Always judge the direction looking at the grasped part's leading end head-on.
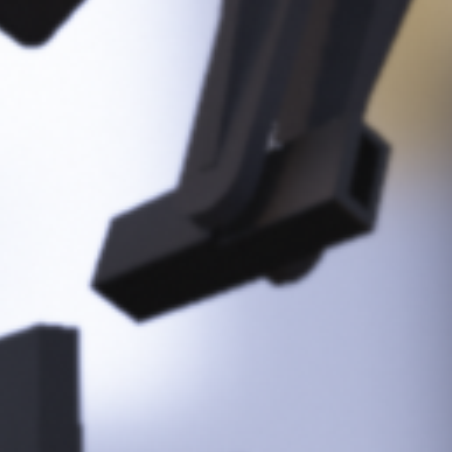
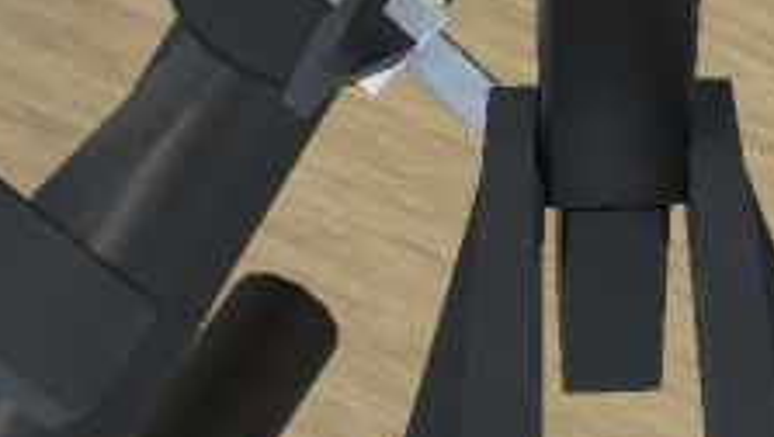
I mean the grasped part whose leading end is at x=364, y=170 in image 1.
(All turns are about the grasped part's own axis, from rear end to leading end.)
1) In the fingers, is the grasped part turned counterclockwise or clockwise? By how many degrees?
2.9° clockwise
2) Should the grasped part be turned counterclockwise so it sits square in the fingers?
Yes
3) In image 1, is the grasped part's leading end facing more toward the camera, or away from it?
Toward
